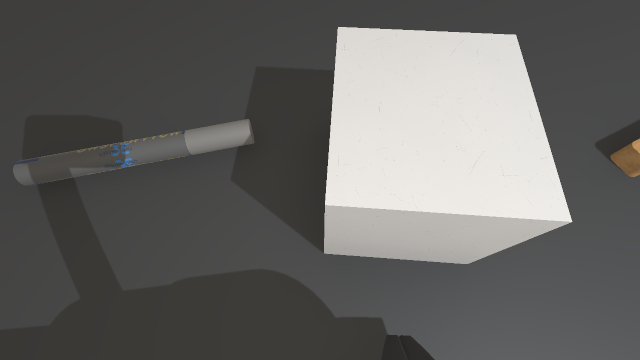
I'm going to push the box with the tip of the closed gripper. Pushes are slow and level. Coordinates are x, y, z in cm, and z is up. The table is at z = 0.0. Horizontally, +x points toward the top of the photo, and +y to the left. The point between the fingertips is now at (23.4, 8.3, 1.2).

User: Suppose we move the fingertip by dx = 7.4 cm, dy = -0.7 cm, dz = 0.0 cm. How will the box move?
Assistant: It slides along with almost no turn.
